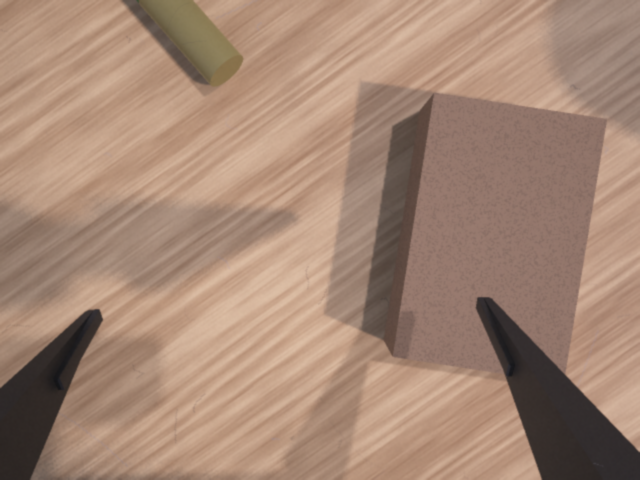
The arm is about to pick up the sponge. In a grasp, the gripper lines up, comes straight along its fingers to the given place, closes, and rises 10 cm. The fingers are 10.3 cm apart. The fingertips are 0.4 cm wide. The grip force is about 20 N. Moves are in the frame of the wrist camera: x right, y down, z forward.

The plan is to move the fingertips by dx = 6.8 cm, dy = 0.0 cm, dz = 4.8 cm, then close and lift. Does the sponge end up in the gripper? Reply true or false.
true

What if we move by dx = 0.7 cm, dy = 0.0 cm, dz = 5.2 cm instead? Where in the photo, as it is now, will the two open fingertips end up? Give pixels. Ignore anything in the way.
(181, 293) and (450, 284)

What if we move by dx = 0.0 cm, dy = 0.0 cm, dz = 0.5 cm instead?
(110, 311) and (469, 299)

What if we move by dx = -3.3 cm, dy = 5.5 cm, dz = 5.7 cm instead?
(82, 433) and (346, 425)

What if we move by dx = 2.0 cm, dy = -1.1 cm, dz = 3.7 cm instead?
(206, 265) and (500, 256)

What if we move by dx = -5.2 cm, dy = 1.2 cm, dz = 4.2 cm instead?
(9, 329) and (293, 320)

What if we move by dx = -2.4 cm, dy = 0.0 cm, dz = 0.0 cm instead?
(16, 313) and (390, 302)

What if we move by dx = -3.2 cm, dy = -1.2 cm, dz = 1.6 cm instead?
(21, 268) and (355, 257)
